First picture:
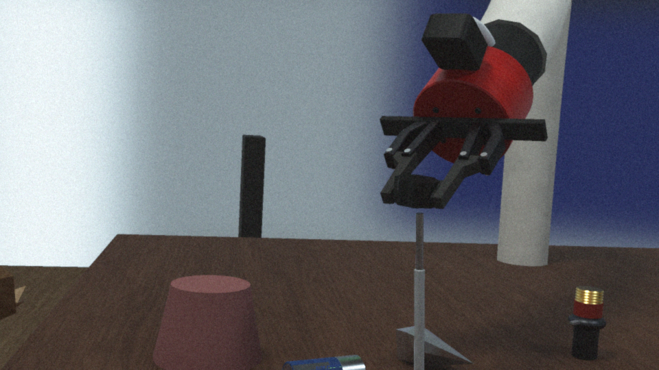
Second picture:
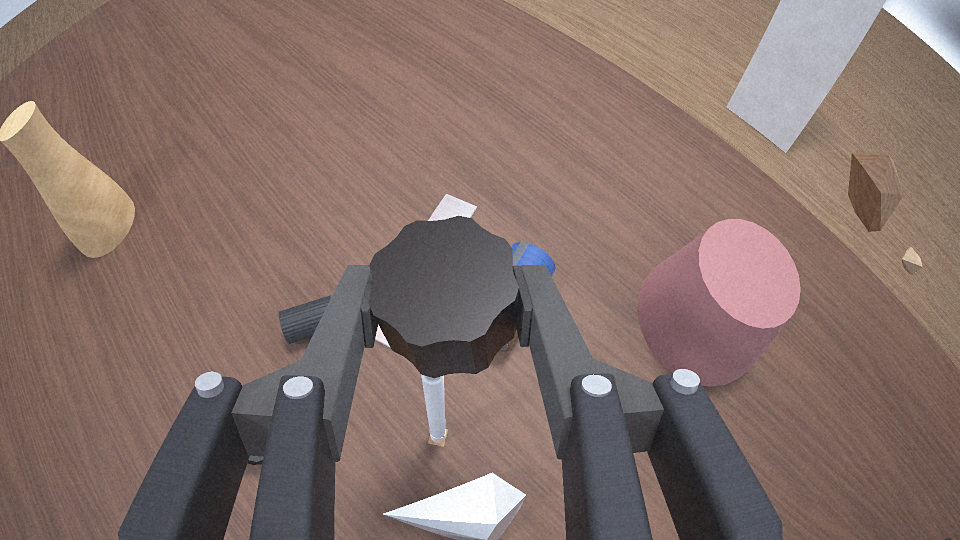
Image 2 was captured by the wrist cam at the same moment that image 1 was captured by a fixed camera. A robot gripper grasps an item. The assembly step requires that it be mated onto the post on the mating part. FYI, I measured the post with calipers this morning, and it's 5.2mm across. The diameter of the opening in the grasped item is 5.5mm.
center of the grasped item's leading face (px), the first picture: x=414, y=203
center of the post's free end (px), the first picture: x=419, y=212
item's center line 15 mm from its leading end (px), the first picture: x=416, y=182
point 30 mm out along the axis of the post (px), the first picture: x=420, y=169
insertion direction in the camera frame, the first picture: [0.01, 0.99, 0.15]
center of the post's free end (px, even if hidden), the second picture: x=427, y=315
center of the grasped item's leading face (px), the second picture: x=450, y=316
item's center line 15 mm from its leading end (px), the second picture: x=442, y=282
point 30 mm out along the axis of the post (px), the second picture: x=422, y=241
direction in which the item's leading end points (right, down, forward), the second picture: [0.05, 0.54, 0.84]
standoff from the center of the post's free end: 5.6 mm
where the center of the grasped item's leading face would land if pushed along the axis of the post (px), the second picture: x=450, y=327
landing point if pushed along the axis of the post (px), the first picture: x=414, y=211
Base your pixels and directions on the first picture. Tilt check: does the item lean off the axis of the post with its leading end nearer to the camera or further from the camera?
further
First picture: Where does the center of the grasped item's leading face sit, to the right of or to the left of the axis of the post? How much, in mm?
left, 3.4 mm
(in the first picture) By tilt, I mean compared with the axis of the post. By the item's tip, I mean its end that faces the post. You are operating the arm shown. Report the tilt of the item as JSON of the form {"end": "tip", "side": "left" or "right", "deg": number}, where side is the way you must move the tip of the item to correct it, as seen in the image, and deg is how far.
{"end": "tip", "side": "right", "deg": 6}
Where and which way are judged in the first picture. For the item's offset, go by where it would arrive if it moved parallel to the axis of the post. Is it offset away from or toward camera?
Away
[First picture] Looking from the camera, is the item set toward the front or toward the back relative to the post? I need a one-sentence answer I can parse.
It is set toward the back.
